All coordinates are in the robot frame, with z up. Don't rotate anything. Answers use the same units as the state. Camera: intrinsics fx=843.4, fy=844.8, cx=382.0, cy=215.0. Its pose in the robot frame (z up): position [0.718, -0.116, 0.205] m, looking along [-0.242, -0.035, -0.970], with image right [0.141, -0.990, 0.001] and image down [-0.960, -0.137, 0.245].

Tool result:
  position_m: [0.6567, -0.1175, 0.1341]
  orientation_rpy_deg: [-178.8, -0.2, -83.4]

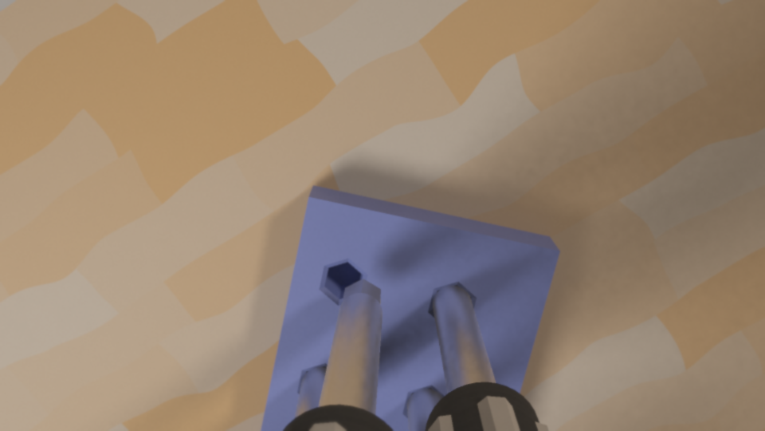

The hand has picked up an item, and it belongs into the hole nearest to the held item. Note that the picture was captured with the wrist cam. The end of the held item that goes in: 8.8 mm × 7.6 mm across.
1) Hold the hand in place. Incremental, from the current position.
[0.0000, 0.0000, 0.0000]
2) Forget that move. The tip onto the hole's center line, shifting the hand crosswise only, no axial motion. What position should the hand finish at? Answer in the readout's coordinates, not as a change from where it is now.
[0.6564, -0.1129, 0.1341]
